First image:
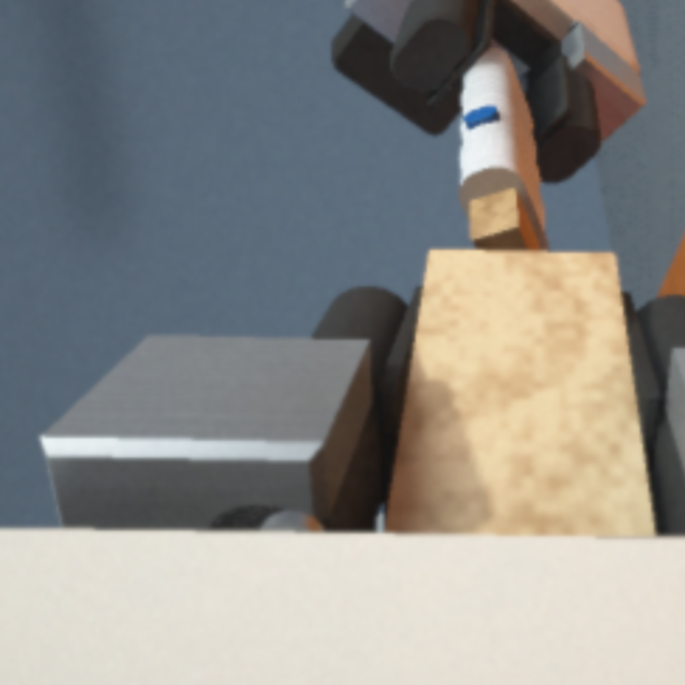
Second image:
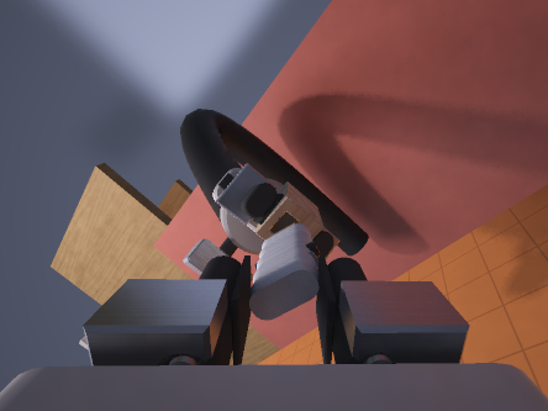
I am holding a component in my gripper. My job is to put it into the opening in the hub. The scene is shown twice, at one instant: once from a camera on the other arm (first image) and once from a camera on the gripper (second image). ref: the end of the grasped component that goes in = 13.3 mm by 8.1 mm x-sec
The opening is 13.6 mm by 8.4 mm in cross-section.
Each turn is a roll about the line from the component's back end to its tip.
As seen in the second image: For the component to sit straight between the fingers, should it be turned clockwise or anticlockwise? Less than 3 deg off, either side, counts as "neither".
clockwise
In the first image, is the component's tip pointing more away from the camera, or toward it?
toward
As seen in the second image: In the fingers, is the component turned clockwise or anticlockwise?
anticlockwise
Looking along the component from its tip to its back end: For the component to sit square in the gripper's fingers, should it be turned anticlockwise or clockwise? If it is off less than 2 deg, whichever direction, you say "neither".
anticlockwise
